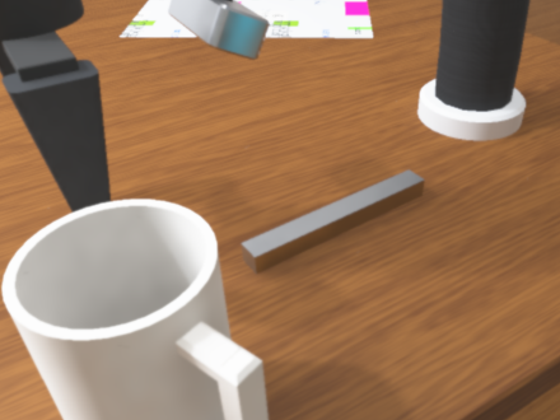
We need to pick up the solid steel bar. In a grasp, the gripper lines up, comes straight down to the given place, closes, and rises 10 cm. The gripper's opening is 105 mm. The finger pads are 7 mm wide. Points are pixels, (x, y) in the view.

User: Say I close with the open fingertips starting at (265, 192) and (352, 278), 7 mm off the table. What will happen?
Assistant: It's held firmly, and lifts cleanly.
